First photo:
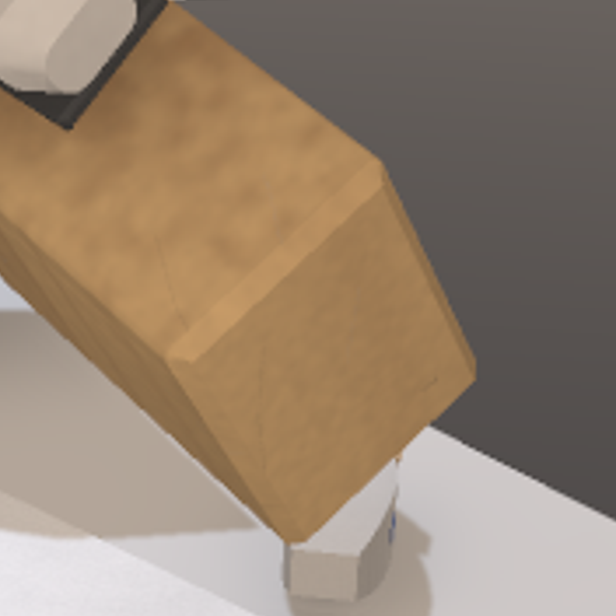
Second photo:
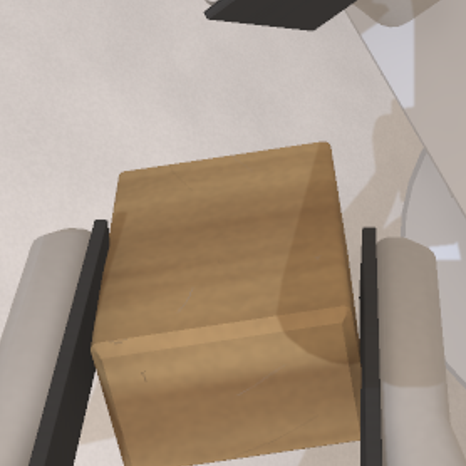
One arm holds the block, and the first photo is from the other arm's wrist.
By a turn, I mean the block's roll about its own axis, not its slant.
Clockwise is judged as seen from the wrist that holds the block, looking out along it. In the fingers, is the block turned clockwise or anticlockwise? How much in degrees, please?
anticlockwise, 9°
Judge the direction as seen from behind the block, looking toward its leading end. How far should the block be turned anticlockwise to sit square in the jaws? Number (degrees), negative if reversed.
-9
